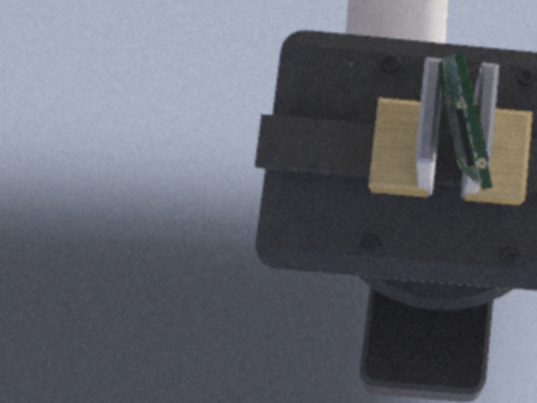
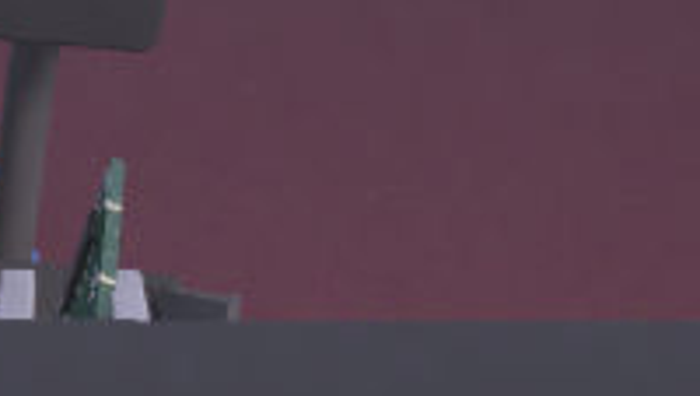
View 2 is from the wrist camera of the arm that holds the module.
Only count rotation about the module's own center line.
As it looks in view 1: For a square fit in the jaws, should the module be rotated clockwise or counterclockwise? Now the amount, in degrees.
clockwise, 18 deg
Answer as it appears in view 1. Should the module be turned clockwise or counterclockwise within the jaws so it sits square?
clockwise
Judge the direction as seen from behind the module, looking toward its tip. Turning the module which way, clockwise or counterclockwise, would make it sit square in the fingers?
counterclockwise
